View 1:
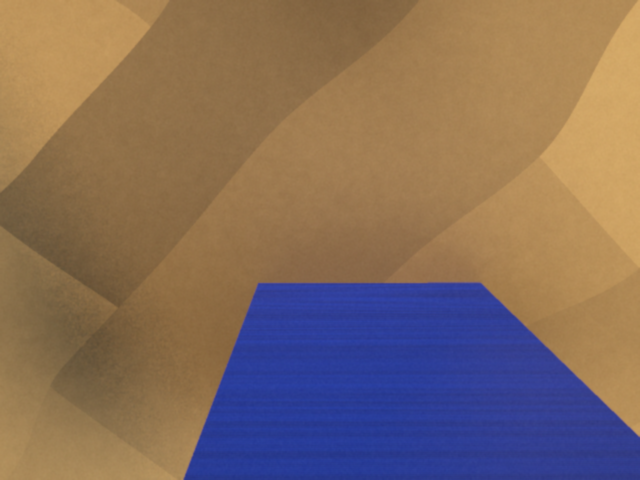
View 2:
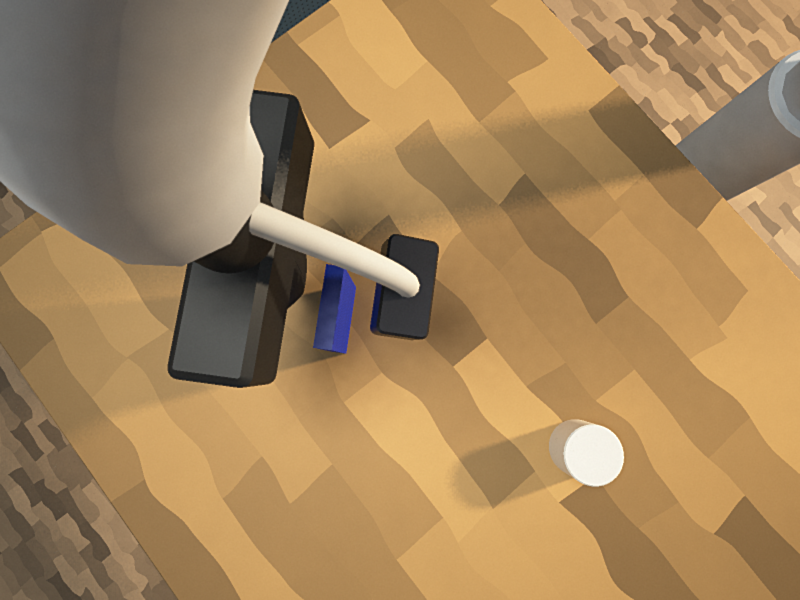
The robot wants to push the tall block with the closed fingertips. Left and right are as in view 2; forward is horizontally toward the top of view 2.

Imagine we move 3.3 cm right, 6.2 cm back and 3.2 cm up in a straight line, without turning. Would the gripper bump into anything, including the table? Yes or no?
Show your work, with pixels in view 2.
Path of the gripper's tip: (300, 284) to (333, 358)
Height above the table: 1.1 cm to 4.3 cm
After 3.7 cm, a finger hits the tall block at (314, 342).
Answer: Yes
